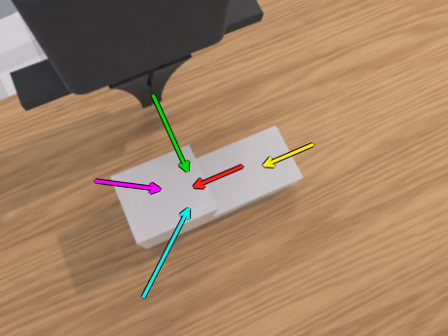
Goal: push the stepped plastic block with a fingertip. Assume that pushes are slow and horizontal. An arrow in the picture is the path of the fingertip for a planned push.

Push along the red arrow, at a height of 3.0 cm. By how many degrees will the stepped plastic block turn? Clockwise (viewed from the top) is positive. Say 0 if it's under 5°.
0
